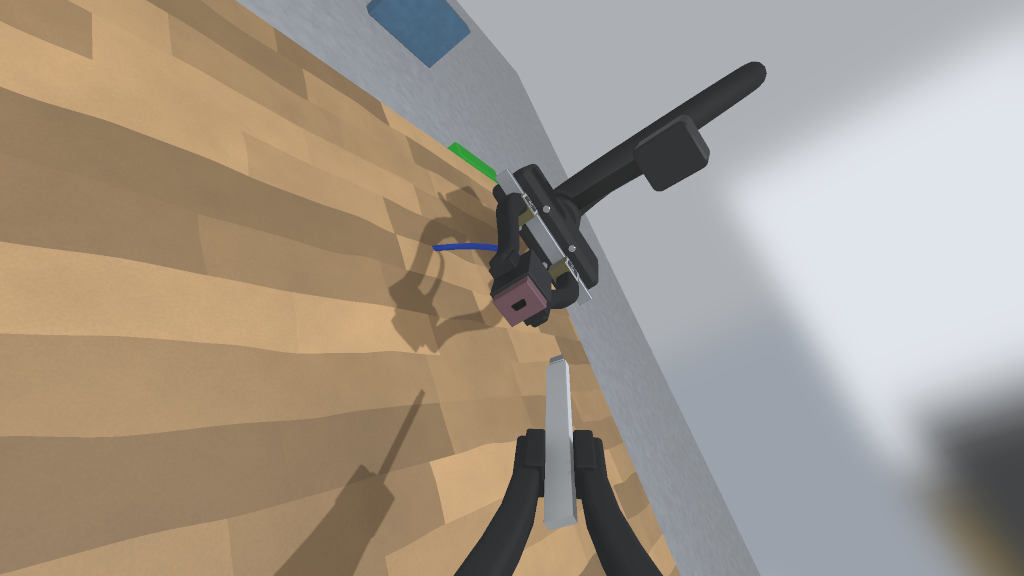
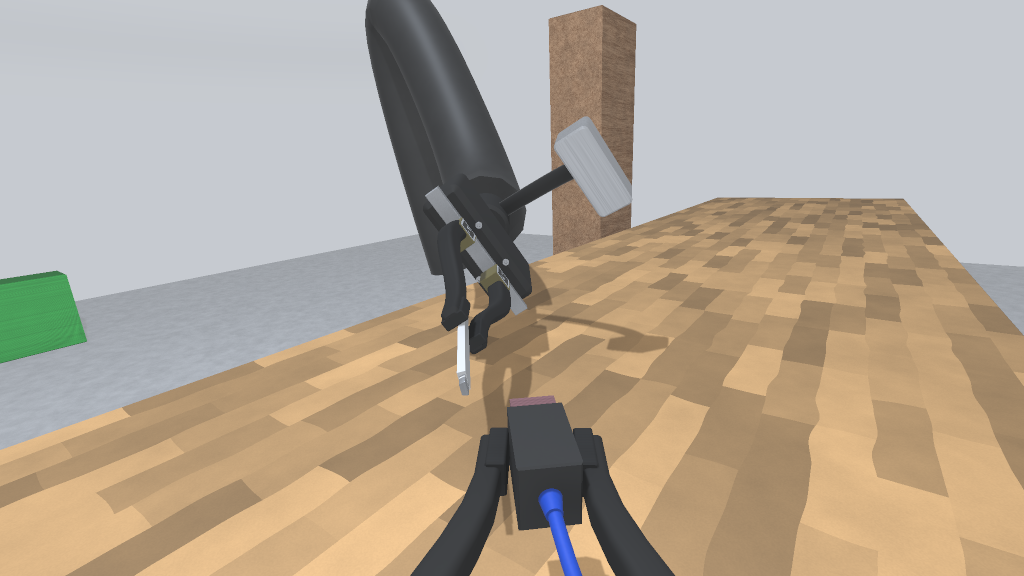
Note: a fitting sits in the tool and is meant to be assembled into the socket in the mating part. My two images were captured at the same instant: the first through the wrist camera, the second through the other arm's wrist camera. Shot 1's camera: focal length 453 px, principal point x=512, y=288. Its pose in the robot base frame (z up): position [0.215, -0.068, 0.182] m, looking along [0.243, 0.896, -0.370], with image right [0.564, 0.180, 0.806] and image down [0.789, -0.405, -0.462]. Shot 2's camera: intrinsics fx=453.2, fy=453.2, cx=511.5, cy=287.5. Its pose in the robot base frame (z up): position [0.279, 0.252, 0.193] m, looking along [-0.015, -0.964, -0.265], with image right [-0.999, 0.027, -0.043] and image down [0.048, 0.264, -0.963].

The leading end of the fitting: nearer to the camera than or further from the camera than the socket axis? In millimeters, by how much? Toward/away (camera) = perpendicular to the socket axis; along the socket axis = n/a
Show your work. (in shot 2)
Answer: Shot 2: leading end at x=463, y=389, socket at x=532, y=419
Shot 1: leading end at x=557, y=358, socket at x=519, y=305
Let g be the gap along the axis, d the offset away from shot 2's camera, and s the offset to the right in shot 2
s ≈ -23.4 mm
In shot 2 it looks 16.6 mm out along the axis: 0.59 g - 0.8 d - 0.1 s = 16.6
In shot 1 it looks 19.9 mm out along the axis: 0.47 g + 0.56 d - 0.68 s = 19.9
Solving: g = 15.8 mm, d = -6.2 mm
Final answer: nearer, 6.2 mm

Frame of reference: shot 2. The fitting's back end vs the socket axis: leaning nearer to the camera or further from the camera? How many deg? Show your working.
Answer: Leading end at x=463, y=389
50 mm back along its center line: x=463, y=333
If it were straight, that would be at x=463, y=333
The difference has a component of 0.4 px nearer to the camera
At about 1.9 px/mm, that's 0.4 / 1.9 = 0.2 mm
Its back end leans asin(0.2 / 50) = 0° that way
Final answer: 0°

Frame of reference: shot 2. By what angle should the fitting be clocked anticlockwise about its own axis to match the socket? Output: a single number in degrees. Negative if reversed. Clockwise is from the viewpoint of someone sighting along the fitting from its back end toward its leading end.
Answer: 10

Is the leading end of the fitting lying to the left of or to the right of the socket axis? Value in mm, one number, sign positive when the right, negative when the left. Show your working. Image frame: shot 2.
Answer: Leading end at x=463, y=389, socket at x=532, y=419
Gap along the axis ≈ 15.9 mm
Pushed straight in, it lands at x=463, y=413
Its miss has a component of 67.2 px to the left
Scale that way ≈ 2.88 px/mm
Offset = 67.2 / 2.88 = 23.3 mm
Final answer: -23.3
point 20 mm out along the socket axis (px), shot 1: x=515, y=328
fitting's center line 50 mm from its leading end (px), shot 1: x=559, y=444
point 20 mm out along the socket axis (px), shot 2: x=524, y=389
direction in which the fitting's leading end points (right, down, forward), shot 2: [0.10, 0.33, -0.94]
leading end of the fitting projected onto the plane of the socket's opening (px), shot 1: x=557, y=338
